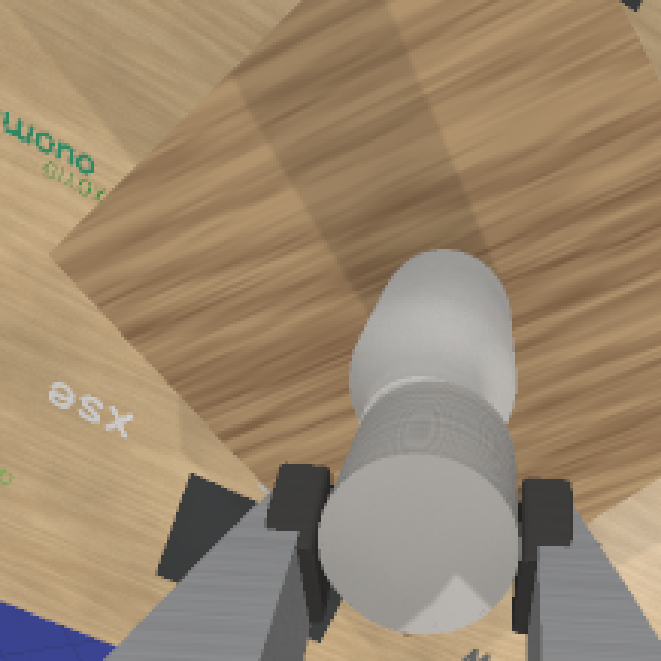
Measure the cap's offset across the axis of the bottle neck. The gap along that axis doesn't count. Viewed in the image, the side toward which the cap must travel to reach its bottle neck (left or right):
Left
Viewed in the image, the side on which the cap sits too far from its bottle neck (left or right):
Right
